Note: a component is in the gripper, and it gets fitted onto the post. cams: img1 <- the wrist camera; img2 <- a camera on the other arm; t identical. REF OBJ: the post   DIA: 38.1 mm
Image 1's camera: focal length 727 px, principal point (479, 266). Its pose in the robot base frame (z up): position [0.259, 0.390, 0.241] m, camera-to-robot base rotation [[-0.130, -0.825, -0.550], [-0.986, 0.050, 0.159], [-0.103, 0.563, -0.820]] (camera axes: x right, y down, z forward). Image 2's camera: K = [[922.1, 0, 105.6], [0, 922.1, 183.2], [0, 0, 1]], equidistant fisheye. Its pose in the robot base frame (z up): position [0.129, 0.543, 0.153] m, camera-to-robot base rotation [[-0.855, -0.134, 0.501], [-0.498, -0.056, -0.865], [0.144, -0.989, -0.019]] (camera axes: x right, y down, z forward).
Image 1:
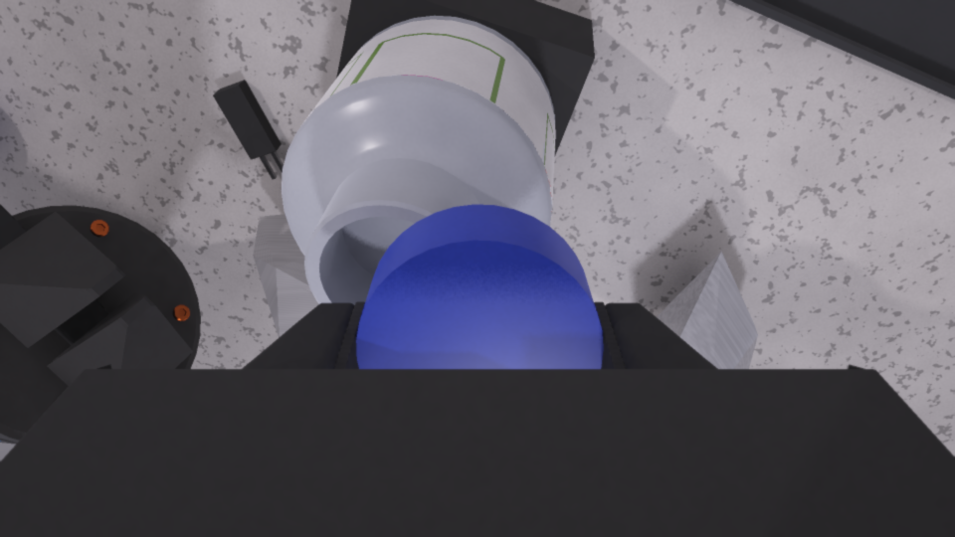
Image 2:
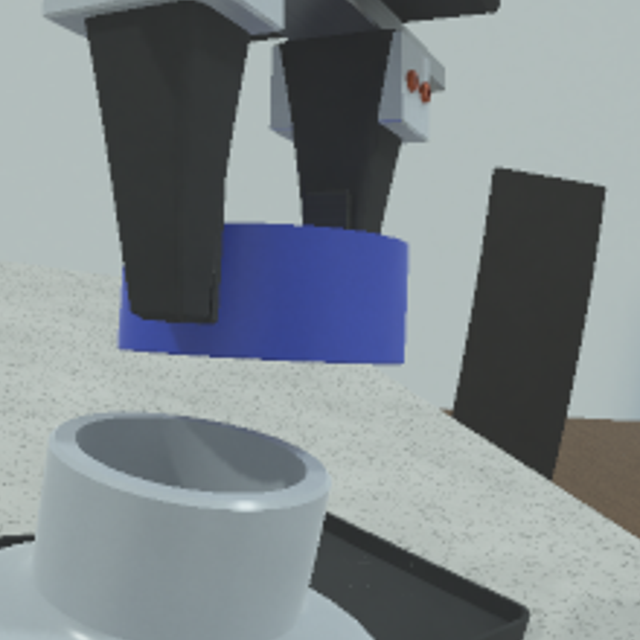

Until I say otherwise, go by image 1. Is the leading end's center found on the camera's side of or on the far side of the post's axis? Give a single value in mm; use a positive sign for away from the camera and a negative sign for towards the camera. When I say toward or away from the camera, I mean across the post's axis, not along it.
-7.1
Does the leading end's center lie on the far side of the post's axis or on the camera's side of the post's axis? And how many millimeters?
7.1 mm to the camera's side
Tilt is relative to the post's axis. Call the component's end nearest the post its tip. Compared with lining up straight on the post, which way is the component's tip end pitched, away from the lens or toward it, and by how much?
Away from the lens, 11°
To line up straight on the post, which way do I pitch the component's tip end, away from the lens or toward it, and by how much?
Toward the lens, 11°
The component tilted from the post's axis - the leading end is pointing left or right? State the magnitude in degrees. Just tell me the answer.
3° left
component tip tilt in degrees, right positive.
-3
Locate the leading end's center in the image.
(479, 307)
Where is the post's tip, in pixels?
(390, 279)
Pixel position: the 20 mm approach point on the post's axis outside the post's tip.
(369, 340)
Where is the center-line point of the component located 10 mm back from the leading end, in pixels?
(479, 332)
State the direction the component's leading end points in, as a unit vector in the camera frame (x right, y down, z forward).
[0.00, -0.42, 0.91]
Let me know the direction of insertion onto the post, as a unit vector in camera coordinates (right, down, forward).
[0.10, -0.56, 0.82]
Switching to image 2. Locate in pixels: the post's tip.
(191, 451)
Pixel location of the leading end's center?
(260, 358)
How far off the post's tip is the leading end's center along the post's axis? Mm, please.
10.6 mm
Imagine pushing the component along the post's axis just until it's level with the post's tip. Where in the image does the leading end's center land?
(248, 424)
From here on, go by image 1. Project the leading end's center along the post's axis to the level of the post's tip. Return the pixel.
(485, 276)
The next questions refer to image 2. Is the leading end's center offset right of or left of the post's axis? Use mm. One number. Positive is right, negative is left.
+7.4
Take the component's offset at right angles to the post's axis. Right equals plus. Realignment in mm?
-7.4 mm
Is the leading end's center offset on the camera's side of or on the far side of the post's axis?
far side
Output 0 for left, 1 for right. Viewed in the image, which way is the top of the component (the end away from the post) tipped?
0
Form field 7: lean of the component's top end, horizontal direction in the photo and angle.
Left, 6°
